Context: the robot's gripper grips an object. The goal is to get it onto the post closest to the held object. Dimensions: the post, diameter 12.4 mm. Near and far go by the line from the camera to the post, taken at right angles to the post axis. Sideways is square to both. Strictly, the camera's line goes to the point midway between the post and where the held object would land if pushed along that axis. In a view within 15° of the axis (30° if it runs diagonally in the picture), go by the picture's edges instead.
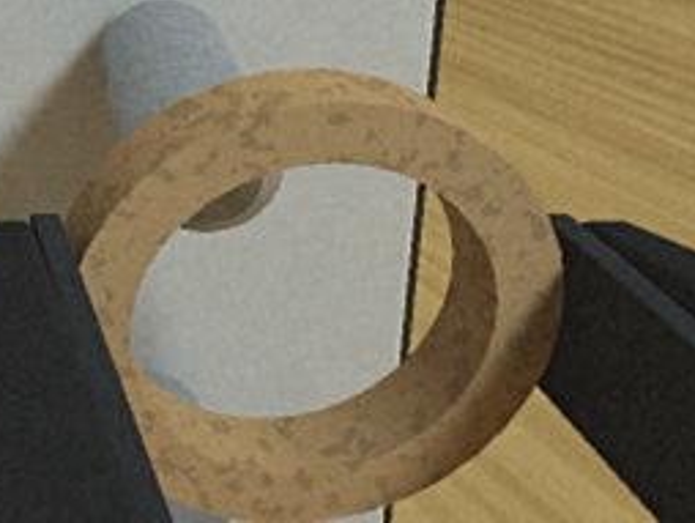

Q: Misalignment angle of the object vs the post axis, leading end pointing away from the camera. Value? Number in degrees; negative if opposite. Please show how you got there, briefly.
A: If it were straight, the object would be seen about 34° from end-on
It's seen about 42° from end-on
Its back end leans 42 - 34 = 8° away from the camera, so its leading end points towards the camera
=> -8

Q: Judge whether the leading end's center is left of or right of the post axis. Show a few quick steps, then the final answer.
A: Leading end at x=279, y=277, post at x=207, y=174
Gap along the axis ≈ 14.4 mm
Pushed straight on, it lands at x=233, y=169
Its miss has a component of 26.6 px right
Scale that way ≈ 13.18 px/mm
Offset = 26.6 / 13.18 = 2.0 mm
=> right
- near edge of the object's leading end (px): x=208, y=84
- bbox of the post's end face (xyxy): [152, 125, 263, 222]
